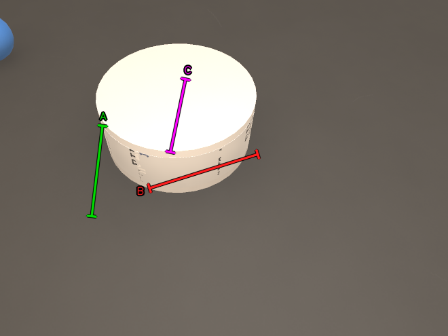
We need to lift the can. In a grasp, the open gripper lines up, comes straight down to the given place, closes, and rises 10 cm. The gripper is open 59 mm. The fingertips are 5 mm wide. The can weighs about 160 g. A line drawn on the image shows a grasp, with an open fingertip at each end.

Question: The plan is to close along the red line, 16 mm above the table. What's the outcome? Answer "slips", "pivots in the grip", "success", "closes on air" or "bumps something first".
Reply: slips
